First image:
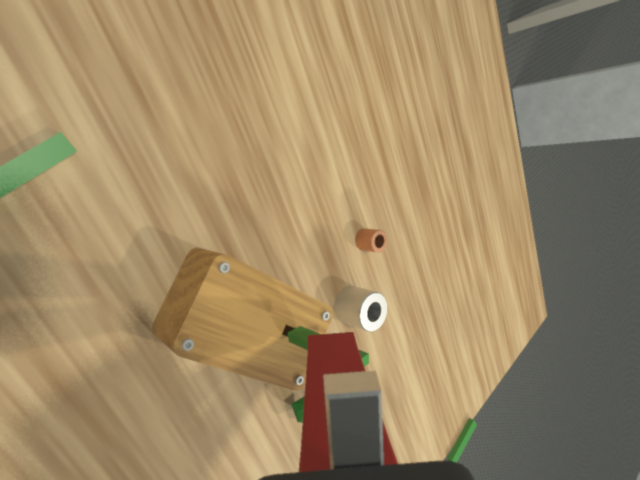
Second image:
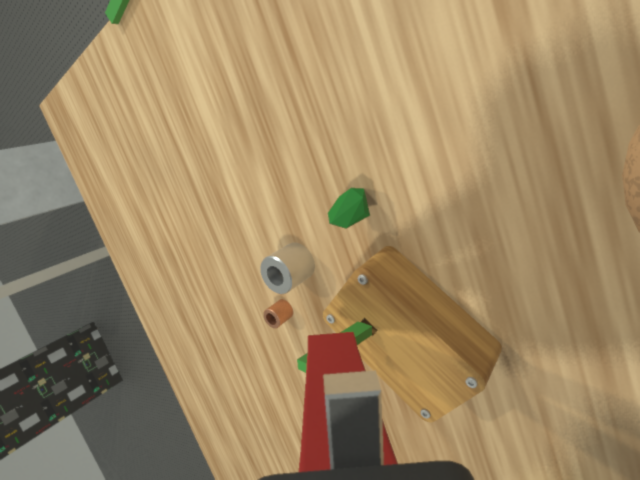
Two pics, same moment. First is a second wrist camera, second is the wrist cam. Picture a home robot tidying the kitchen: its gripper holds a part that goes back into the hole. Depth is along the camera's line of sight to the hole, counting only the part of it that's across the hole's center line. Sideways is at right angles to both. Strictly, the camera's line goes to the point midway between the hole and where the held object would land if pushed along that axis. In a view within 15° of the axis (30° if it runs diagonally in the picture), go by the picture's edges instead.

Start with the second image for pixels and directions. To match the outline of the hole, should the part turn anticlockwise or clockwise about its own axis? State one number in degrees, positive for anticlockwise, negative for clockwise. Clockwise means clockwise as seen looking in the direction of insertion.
-39

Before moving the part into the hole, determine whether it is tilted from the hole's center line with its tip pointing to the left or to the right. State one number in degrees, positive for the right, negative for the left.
9

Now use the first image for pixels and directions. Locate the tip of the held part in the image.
(294, 333)

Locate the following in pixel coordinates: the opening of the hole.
(290, 332)

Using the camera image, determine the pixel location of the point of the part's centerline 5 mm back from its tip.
(301, 336)

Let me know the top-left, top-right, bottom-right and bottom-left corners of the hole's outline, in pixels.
(286, 324), (298, 329), (294, 339), (281, 334)

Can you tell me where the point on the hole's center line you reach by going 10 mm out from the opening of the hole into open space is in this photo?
(302, 337)

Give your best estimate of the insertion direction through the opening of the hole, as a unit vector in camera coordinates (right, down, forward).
[-0.63, -0.09, 0.78]

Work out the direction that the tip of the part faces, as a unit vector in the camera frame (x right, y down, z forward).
[-0.73, -0.14, 0.67]

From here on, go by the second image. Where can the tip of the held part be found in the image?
(364, 328)

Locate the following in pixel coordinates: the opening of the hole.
(368, 326)

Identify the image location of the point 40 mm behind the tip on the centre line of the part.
(306, 366)

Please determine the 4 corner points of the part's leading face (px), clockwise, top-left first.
(357, 321), (371, 326), (372, 335), (358, 330)

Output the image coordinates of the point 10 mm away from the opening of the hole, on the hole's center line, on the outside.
(358, 337)

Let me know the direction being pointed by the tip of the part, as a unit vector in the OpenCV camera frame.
[0.68, -0.25, 0.69]

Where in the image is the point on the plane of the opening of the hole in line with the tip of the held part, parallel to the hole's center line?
(367, 325)

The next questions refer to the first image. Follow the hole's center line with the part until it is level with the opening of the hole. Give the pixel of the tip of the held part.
(291, 332)
